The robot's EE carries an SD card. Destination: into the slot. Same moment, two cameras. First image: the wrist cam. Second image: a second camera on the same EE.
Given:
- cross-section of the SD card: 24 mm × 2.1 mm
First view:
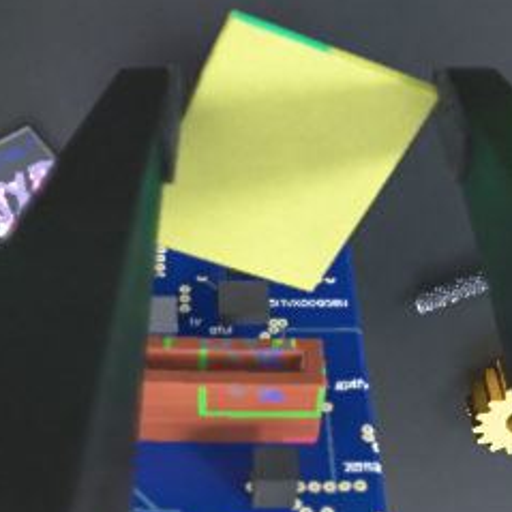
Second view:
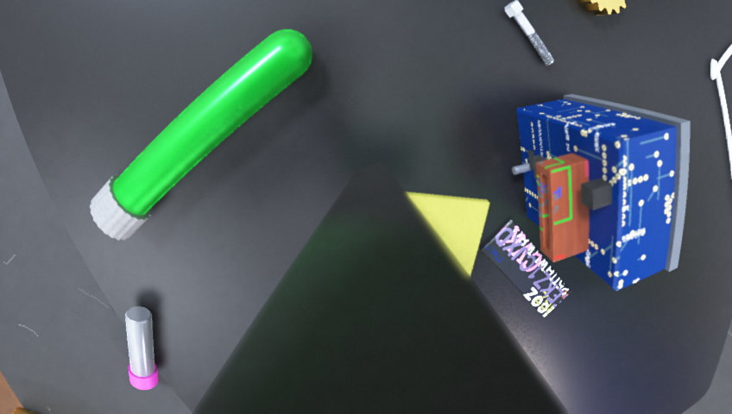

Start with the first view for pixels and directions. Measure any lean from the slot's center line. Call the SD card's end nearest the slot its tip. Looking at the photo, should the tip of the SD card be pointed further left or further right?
It should be pointed further right.
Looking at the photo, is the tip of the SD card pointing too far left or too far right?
It's pointing too far left.
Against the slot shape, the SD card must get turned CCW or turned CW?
CCW
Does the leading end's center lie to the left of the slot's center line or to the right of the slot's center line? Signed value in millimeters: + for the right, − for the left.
0.2
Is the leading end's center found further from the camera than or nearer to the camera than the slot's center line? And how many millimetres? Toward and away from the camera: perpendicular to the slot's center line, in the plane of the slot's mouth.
4.1 mm nearer
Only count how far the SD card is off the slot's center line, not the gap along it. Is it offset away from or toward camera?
Toward
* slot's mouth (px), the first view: (214, 360)
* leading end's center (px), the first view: (221, 259)
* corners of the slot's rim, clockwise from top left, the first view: (125, 349), (302, 352), (304, 369), (124, 366)
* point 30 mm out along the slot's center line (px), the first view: (221, 202)
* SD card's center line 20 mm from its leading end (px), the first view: (290, 138)
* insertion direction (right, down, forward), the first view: [-0.05, 0.85, 0.52]
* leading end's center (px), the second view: (478, 240)
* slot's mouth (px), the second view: (545, 213)
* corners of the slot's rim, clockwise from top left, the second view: (540, 174), (545, 177), (548, 251), (544, 246)
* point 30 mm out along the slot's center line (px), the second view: (455, 240)
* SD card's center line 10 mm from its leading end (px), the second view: (446, 238)
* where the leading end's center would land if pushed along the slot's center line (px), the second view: (552, 218)
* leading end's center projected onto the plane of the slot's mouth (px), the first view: (215, 382)
